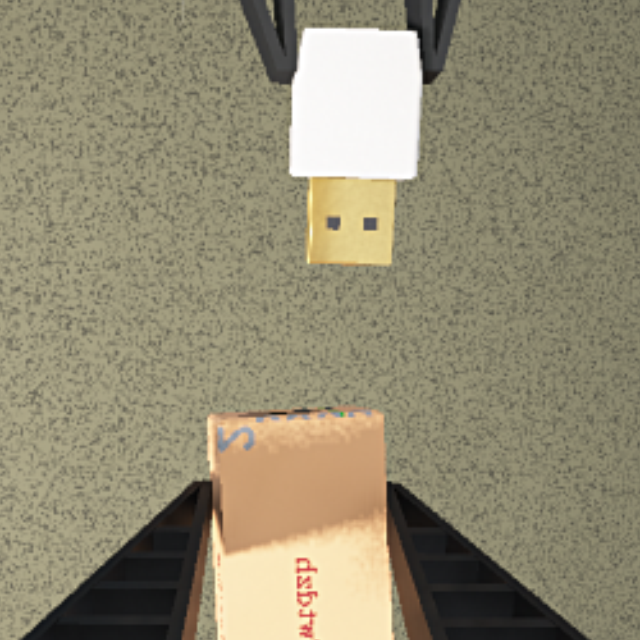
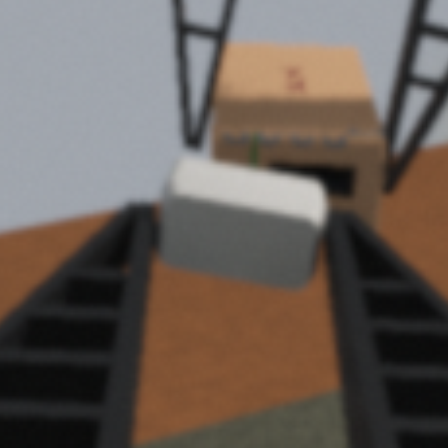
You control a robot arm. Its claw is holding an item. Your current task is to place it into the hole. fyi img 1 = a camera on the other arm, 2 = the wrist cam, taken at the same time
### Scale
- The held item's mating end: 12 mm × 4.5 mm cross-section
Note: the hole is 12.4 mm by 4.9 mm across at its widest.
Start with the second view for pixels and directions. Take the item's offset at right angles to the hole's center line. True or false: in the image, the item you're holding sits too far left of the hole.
True

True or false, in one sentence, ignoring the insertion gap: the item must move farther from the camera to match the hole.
True, it must move farther from the camera.

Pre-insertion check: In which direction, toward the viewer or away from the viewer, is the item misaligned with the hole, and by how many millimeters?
Toward the viewer, 8.4 mm

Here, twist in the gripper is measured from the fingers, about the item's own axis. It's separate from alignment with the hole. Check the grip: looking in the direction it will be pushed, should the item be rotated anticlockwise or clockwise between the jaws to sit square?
It should be rotated anticlockwise between the jaws.

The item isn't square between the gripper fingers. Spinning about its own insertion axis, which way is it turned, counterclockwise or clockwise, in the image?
clockwise

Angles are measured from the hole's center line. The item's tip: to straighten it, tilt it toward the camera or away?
Toward, by 11°.

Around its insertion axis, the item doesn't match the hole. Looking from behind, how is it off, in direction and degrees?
Clockwise by 8°

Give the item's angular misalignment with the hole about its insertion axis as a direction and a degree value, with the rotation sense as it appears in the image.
clockwise 8 deg
